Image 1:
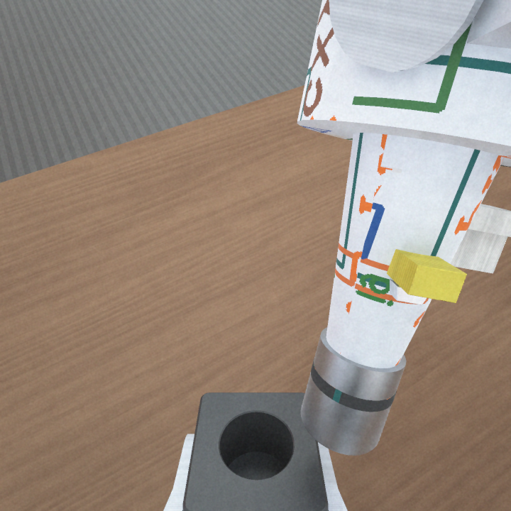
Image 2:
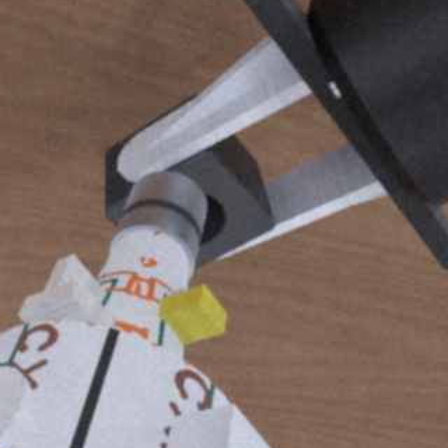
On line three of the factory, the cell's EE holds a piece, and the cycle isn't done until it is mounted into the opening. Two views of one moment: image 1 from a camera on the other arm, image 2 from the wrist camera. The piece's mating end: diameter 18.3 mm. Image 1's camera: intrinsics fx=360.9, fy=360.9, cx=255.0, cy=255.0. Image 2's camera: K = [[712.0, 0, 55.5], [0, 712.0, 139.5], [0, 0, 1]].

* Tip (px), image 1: (338, 424)
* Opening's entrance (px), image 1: (256, 441)
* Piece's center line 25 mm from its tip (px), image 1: (367, 329)
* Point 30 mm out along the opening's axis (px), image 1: (256, 354)
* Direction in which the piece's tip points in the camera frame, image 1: [-0.18, 0.94, 0.28]
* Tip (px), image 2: (168, 201)
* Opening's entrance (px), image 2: (189, 220)
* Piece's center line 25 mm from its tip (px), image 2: (147, 271)
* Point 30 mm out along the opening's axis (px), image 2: (201, 306)
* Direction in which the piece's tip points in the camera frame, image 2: [0.30, -0.52, 0.80]
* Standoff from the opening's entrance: 14 mm
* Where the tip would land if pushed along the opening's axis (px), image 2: (164, 165)
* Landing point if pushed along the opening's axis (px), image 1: (332, 462)
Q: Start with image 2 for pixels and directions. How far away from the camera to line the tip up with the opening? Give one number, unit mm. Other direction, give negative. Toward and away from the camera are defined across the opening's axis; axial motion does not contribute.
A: 19
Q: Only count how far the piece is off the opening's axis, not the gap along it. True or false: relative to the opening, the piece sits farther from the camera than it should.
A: False
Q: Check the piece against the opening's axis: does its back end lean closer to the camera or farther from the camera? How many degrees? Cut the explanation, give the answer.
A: 4 deg closer
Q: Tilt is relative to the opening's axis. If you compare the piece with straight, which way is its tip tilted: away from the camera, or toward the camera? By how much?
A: Away from the camera, 4 degrees
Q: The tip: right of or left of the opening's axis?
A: Left
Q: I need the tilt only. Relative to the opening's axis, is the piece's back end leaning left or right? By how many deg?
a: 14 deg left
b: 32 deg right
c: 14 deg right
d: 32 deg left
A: a
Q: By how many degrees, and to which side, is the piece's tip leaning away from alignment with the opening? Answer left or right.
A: 14 degrees, right
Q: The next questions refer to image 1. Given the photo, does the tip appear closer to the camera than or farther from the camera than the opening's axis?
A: Closer
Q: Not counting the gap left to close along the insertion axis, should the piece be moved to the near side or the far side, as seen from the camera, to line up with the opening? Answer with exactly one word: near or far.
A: far
